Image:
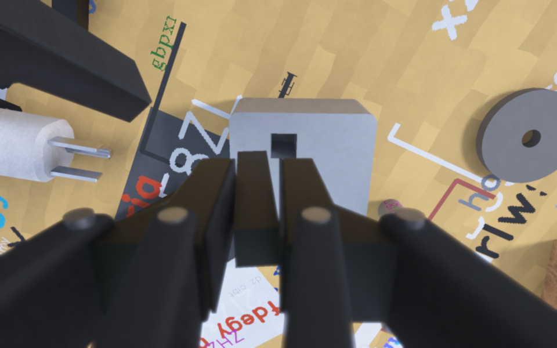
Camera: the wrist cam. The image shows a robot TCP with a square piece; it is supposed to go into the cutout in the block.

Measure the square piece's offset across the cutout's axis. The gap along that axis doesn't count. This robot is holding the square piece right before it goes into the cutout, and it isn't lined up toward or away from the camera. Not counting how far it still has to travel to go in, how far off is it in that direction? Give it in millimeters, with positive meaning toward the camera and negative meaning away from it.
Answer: -1.1 mm
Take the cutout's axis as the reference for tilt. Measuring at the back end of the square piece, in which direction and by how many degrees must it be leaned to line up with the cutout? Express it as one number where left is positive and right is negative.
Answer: +5°
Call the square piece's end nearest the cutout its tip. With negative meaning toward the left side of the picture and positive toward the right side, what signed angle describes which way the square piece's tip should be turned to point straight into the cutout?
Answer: +5°
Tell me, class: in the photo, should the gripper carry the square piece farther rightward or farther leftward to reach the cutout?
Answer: It should carry it farther rightward.
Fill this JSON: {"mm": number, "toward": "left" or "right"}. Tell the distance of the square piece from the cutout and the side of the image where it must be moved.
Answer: {"mm": 10.1, "toward": "right"}
